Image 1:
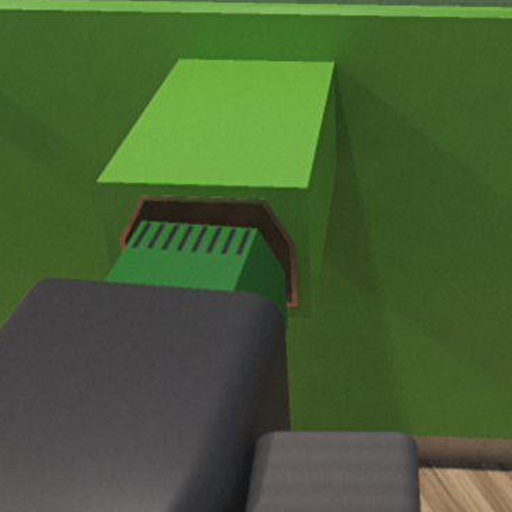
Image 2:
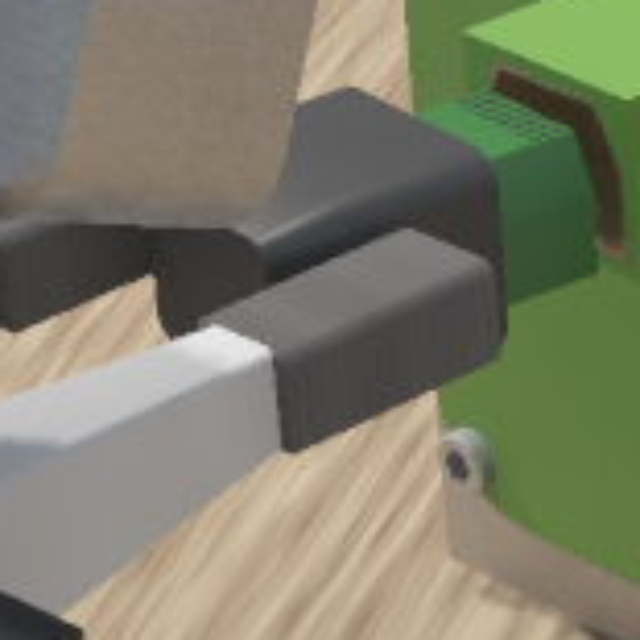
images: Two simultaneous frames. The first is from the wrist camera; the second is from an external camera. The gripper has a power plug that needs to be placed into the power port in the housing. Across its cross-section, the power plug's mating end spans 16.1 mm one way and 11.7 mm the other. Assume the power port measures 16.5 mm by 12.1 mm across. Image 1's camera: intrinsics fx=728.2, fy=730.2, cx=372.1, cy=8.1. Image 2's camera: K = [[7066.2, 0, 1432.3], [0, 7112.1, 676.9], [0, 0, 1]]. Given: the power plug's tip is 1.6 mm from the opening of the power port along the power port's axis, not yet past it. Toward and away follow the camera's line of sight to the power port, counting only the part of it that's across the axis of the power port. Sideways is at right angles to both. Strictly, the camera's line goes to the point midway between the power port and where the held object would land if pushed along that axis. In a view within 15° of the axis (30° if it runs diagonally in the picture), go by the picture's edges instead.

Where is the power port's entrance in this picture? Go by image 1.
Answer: (208,252)

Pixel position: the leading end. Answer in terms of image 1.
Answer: (205,272)

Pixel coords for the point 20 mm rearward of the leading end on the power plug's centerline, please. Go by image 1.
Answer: (118,463)

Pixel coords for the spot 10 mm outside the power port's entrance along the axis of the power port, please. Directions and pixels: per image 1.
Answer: (178,330)

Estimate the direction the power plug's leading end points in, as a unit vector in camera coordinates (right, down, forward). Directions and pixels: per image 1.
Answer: [0.10, -0.36, 0.93]

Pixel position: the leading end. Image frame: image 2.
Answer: (536,175)

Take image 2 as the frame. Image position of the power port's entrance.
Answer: (550,156)

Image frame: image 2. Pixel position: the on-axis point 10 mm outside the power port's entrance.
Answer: (455,194)

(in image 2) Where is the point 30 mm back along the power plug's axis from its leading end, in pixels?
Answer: (231,283)

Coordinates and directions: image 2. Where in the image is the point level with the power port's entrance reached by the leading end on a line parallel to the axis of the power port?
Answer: (551,169)

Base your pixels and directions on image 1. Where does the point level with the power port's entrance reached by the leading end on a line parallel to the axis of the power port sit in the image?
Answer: (209,261)

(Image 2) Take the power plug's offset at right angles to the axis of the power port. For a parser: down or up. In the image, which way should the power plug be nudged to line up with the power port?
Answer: up

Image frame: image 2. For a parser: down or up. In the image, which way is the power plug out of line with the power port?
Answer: down

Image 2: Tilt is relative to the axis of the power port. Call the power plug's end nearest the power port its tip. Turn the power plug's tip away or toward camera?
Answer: away

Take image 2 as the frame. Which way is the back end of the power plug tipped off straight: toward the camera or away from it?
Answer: The back end is tipped away from the camera.

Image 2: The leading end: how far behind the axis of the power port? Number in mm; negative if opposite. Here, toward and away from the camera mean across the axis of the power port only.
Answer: 0.6

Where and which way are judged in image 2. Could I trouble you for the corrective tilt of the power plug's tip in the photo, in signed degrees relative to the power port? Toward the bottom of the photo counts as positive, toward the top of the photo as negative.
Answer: -2°
